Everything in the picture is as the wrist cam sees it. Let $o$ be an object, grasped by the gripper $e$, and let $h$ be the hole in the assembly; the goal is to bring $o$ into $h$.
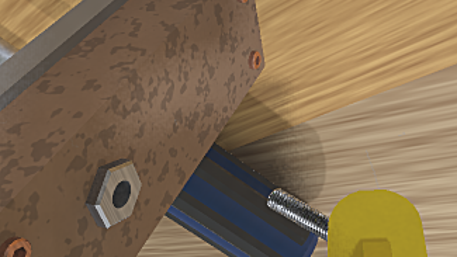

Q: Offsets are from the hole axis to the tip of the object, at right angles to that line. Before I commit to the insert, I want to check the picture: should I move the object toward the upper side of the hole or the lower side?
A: Move it toward the lower side in the picture.

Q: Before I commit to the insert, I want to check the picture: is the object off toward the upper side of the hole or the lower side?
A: It's off toward the upper side in the picture.

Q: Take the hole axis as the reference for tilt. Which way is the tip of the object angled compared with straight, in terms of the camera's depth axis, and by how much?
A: Away from the camera, 15°

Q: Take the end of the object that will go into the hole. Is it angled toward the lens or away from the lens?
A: Away from the lens

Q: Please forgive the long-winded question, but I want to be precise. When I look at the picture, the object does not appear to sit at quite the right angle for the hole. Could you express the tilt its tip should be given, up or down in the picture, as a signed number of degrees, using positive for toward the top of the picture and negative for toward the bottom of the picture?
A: -15°

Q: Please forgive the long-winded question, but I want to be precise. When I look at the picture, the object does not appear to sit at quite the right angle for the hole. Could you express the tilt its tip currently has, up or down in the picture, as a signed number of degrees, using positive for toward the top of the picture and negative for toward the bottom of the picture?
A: +15°

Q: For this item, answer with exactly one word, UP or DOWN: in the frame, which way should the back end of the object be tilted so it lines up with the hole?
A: UP

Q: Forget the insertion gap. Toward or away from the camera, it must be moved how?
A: Toward the camera

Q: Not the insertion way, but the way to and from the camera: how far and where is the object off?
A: 2.1 mm too far from the camera
